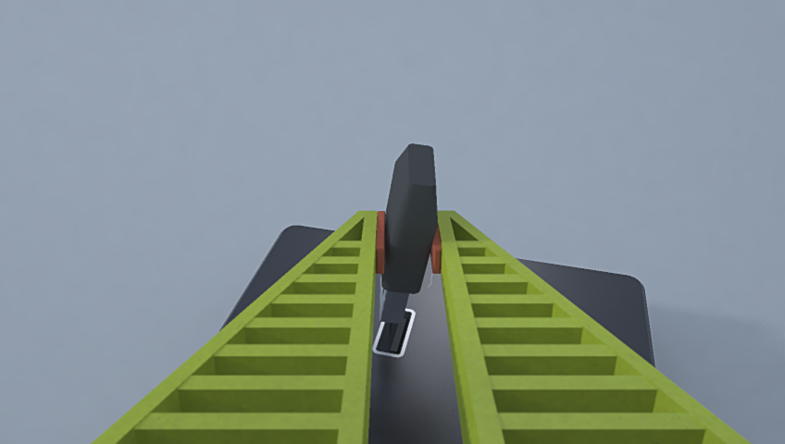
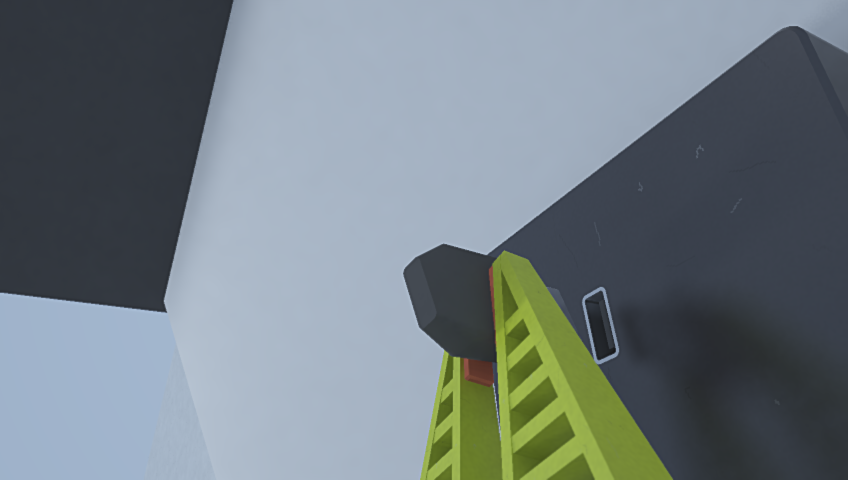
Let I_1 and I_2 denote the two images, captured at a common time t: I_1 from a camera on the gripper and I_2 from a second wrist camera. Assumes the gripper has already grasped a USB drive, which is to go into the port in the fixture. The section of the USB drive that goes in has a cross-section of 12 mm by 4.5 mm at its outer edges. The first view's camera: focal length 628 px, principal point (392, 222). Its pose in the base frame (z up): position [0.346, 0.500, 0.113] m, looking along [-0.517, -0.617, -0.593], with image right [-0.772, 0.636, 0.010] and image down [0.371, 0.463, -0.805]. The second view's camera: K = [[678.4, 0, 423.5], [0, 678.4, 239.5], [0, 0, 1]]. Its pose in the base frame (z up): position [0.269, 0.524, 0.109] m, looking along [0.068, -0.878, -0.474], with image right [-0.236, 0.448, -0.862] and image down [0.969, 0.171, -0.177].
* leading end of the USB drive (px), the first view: (390, 300)
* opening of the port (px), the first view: (394, 330)
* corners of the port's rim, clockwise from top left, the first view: (389, 308), (412, 312), (399, 355), (375, 350)
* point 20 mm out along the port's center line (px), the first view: (395, 257)
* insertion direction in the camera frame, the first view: [-0.01, 0.81, 0.59]
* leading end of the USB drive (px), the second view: (562, 322)
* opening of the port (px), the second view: (600, 325)
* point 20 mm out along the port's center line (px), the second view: (516, 311)
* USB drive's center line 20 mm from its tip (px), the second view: (485, 305)
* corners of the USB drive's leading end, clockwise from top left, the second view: (542, 302), (558, 288), (584, 343), (566, 356)
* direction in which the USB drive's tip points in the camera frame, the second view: [0.77, 0.21, 0.60]
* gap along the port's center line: 0.9 cm
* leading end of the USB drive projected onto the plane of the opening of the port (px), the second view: (597, 327)
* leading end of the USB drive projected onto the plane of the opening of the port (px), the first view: (390, 330)
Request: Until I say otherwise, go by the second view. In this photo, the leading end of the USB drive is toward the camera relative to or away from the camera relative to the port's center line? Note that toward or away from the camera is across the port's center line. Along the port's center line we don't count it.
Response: away
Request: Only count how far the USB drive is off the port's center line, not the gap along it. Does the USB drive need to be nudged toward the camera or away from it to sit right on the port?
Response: Toward it
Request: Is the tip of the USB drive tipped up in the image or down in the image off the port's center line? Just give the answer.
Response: down
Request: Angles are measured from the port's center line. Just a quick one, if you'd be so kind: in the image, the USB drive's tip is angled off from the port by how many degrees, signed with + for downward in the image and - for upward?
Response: +2°
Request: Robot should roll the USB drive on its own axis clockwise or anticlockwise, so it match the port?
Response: clockwise
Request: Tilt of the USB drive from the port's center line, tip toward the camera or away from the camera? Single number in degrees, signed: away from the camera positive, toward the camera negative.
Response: +9
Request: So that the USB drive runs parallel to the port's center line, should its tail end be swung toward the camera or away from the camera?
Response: away
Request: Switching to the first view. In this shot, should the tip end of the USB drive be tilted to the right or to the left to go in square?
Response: It should be tilted to the right.
